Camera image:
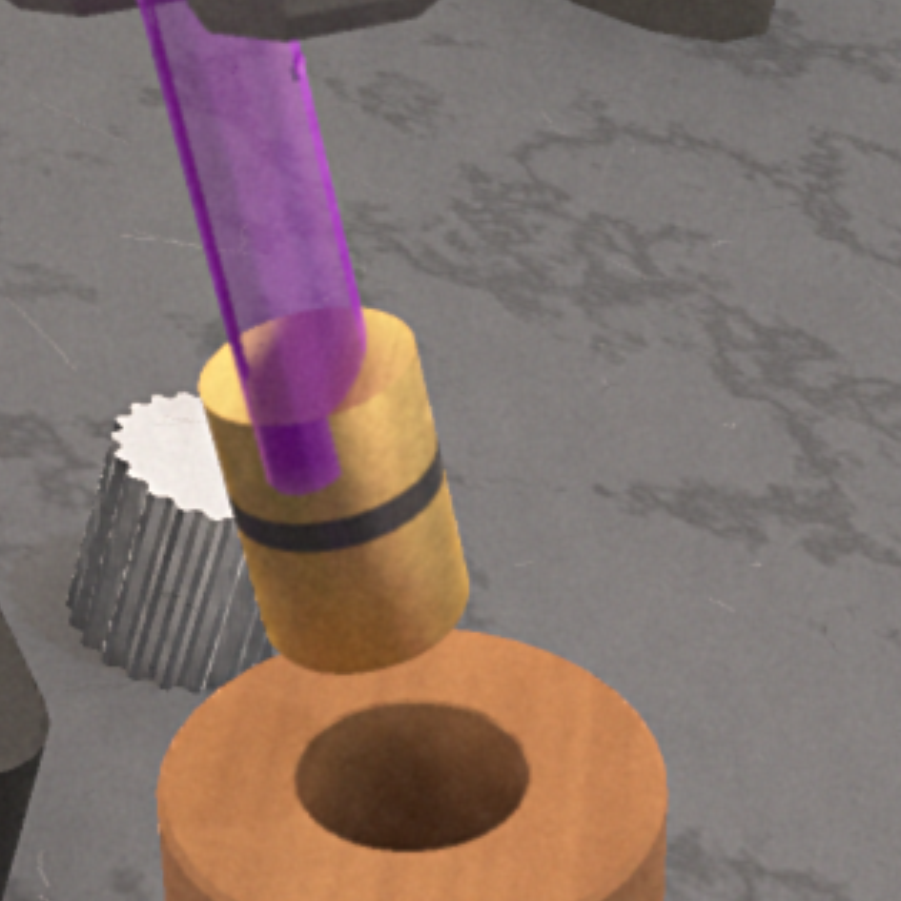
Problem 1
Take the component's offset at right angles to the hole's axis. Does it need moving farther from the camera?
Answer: No.

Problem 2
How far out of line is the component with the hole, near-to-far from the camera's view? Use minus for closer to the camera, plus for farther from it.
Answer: +1.9 mm

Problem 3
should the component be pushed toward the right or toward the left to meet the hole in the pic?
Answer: toward the right

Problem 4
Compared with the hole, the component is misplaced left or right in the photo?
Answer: Left

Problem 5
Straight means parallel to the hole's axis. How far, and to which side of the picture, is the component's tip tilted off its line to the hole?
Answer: 10.0° to the right

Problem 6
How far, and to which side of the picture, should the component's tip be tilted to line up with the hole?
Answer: 10.0° to the left
